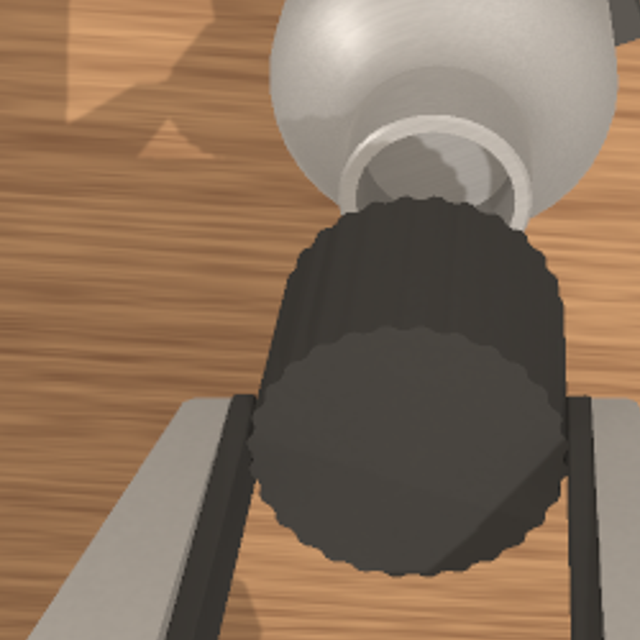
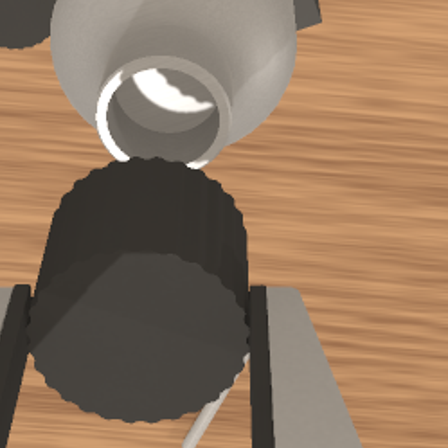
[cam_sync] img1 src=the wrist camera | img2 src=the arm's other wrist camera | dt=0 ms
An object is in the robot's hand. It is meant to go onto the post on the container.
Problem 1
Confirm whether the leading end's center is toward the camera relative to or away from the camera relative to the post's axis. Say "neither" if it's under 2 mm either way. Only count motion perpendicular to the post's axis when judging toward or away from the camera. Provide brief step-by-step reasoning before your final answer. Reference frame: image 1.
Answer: Image 1: leading end at (424, 316), post at (435, 201)
Image 2: leading end at (149, 240), post at (162, 119)
Let g be the gap along the axis, d the offset away from image 1's camera, and s the offset to the right in image 1
s ≈ -0.3 mm
In image 1 it looks 11.0 mm out along the axis: 0.53 g + 0.85 d = 11.0
In image 2 it looks 16.7 mm out along the axis: 0.48 g - 0.88 d + 0.05 s = 16.7
Solving: g = 27.3 mm, d = -4.1 mm
Answer: toward
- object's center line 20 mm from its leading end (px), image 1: (408, 454)
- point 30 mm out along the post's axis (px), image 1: (422, 368)
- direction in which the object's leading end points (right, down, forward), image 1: [-0.02, -0.45, 0.89]
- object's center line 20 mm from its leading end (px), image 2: (138, 338)
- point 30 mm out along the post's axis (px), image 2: (147, 226)
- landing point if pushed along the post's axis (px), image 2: (162, 141)
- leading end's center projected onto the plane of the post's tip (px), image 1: (435, 170)
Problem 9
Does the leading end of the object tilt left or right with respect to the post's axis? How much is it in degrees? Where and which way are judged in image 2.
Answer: left, 1°
